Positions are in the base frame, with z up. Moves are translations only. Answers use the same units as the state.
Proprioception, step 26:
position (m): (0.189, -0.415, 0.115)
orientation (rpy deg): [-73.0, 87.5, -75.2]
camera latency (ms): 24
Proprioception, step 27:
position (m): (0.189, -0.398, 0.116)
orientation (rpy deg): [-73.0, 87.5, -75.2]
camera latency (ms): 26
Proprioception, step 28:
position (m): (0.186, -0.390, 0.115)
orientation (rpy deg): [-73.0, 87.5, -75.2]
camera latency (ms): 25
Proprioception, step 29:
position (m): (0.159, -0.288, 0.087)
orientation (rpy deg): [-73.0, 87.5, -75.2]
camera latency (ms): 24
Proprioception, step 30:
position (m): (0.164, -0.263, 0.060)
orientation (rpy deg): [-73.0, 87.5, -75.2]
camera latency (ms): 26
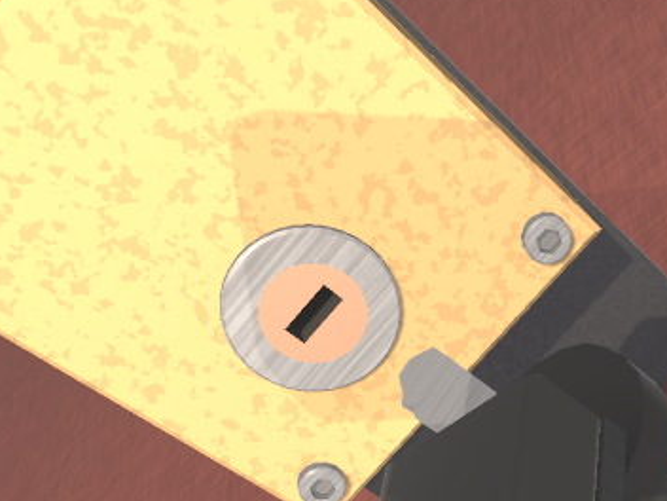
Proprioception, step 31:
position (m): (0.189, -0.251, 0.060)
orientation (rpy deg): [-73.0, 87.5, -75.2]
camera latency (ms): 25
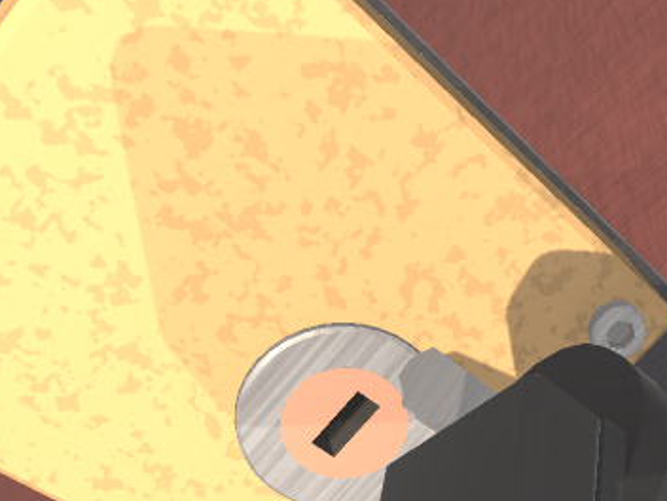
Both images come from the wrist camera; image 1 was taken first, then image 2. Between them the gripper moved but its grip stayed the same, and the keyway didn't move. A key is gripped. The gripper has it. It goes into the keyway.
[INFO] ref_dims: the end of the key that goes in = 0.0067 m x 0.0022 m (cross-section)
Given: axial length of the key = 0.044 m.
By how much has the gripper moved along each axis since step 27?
(0.000, 0.147, -0.056)
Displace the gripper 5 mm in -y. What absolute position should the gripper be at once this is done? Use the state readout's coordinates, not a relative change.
(0.189, -0.256, 0.060)
